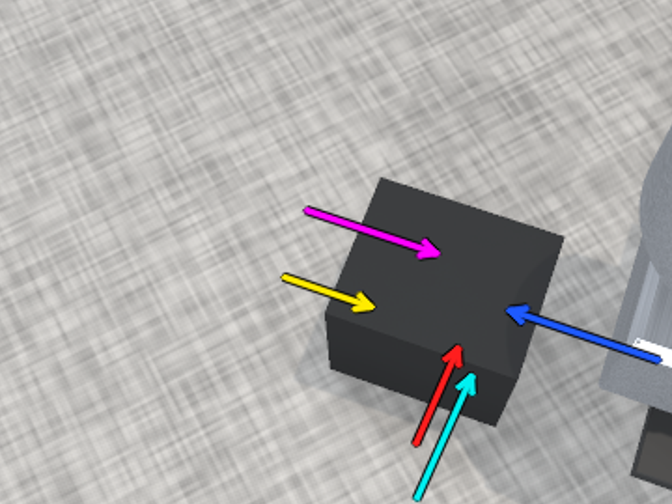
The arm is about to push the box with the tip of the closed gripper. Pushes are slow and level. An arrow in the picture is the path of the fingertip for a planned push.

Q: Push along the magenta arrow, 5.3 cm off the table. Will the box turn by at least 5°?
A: Yes.
